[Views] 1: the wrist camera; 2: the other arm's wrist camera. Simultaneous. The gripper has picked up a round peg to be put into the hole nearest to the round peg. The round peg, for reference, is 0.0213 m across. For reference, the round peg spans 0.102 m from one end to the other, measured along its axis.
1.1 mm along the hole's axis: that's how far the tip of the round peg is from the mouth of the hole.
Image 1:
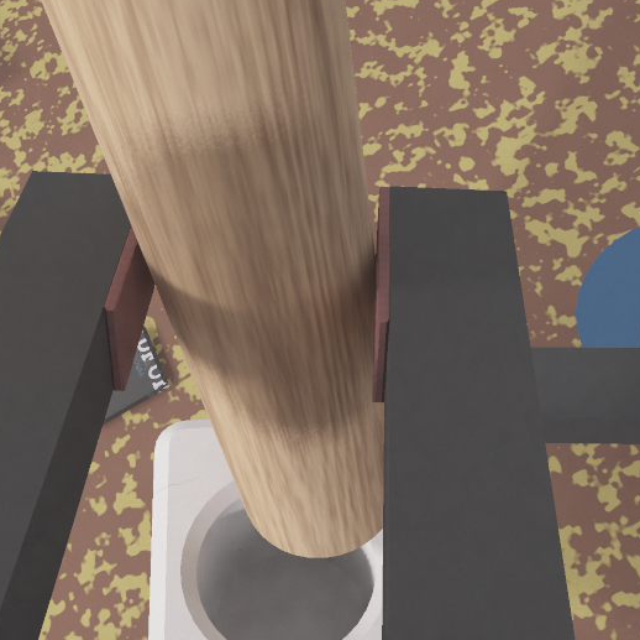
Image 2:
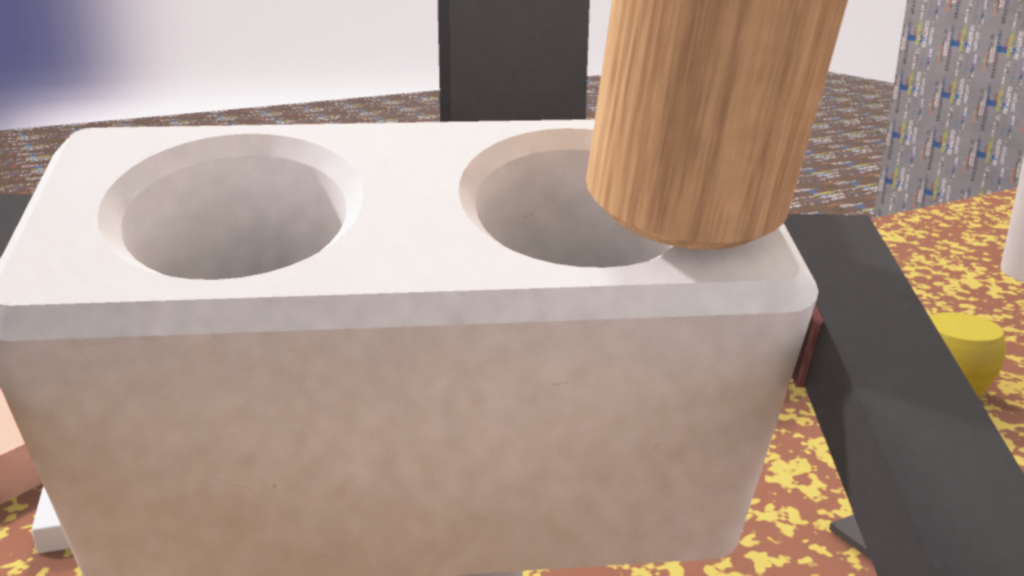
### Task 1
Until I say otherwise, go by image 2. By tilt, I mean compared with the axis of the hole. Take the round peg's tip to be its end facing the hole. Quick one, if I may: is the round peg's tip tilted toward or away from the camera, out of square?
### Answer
Toward
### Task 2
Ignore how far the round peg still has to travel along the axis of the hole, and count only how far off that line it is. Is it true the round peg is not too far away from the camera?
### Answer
Yes
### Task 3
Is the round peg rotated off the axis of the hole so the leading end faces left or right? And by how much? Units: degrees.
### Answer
Left, 2°
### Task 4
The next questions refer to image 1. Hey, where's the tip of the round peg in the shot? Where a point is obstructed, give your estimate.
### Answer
[322, 487]
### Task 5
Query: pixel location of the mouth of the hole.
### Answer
[285, 564]
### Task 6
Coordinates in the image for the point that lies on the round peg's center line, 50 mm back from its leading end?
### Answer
[270, 279]
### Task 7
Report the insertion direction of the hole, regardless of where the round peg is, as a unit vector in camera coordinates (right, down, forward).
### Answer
[-0.01, 0.51, 0.86]
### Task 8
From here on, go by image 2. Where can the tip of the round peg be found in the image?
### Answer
[683, 207]
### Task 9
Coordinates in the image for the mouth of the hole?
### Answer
[582, 191]
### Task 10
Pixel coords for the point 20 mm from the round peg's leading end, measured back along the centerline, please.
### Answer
[721, 23]
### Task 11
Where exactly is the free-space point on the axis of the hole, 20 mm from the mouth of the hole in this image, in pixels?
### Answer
[600, 19]
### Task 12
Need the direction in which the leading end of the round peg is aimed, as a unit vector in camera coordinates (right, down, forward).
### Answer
[-0.08, 0.83, 0.56]
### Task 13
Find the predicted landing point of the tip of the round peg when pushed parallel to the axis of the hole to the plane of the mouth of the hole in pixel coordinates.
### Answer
[681, 216]
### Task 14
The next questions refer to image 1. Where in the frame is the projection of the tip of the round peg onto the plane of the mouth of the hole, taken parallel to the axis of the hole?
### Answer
[322, 490]
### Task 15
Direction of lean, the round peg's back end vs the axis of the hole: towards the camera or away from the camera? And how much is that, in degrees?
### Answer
Away, 3°
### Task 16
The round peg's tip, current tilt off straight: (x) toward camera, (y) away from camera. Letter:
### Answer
x
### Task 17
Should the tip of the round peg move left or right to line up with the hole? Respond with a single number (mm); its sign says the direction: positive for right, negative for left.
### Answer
-5.4
